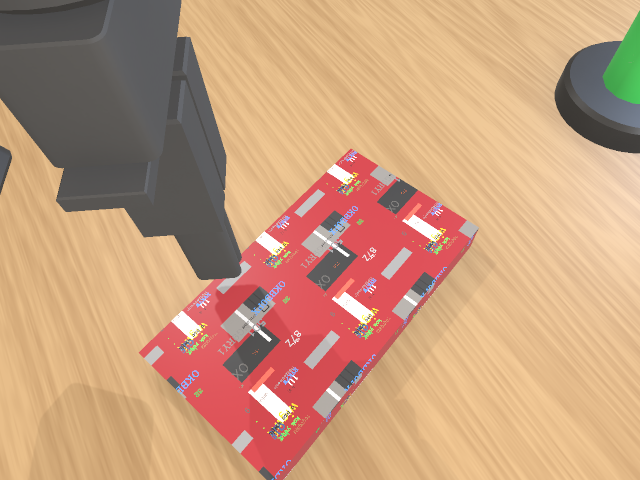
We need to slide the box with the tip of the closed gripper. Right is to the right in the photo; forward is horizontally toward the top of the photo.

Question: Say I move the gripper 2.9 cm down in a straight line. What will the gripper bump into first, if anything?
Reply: The box
